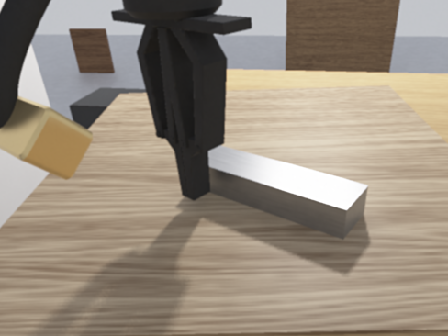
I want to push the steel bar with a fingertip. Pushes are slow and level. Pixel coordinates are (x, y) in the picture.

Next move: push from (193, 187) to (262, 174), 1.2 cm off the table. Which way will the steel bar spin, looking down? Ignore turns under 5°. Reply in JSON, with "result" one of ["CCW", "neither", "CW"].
{"result": "CW"}
